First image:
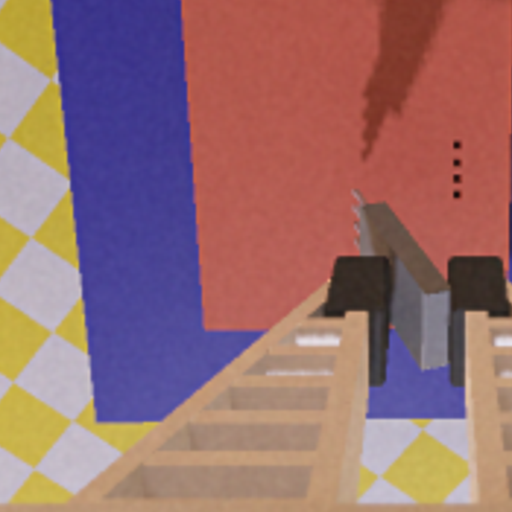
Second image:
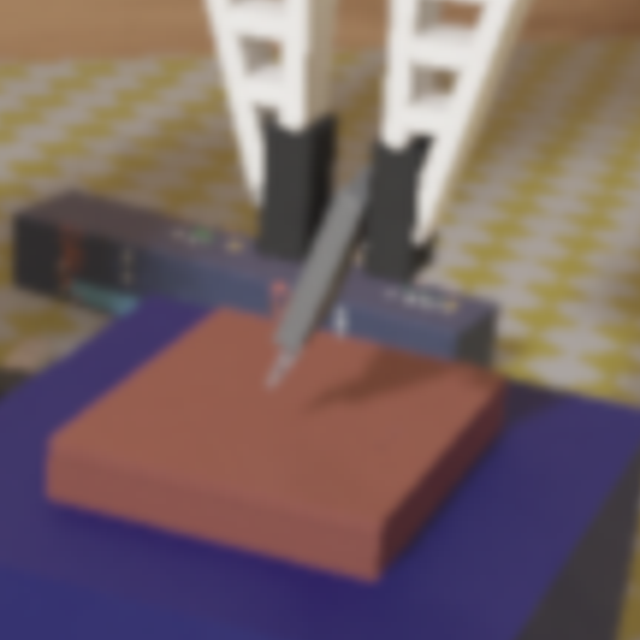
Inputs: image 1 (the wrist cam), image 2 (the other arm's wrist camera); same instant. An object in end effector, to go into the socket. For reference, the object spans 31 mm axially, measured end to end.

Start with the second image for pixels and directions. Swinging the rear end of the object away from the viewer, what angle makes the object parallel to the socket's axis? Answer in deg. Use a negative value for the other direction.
15

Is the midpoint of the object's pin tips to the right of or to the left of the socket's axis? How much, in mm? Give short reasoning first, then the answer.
Tip at (282, 372), socket at (388, 438)
Gap along the axis ≈ 7.7 mm
Pushed straight in, it lands at (277, 425)
Its miss has a component of 111.5 px to the left
Scale that way ≈ 7.29 px/mm
Offset = 111.5 / 7.29 = 15.3 mm
So: 15.3 mm left

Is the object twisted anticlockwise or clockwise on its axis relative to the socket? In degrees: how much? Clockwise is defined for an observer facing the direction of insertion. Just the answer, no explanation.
0°

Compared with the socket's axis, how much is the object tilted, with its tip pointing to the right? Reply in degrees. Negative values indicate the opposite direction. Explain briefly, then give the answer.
Tip at (282, 372)
30 mm back along its center line: (363, 191)
If it were straight, that would be at (301, 150)
The difference has a component of 66.0 px to the right
At about 7.91 px/mm, that's 66.0 / 7.91 = 8.3 mm
Its rear end leans asin(8.3 / 30) = 16° that way, so its tip points to the left
So: -16

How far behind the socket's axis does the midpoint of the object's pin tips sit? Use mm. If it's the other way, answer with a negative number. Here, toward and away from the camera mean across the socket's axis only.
0.5
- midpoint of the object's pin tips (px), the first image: (355, 215)
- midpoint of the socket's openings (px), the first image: (457, 170)
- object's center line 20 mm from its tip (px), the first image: (404, 283)
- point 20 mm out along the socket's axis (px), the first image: (464, 215)
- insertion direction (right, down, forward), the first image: [-0.02, -0.33, 0.95]
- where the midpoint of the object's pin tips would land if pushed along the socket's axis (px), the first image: (357, 198)
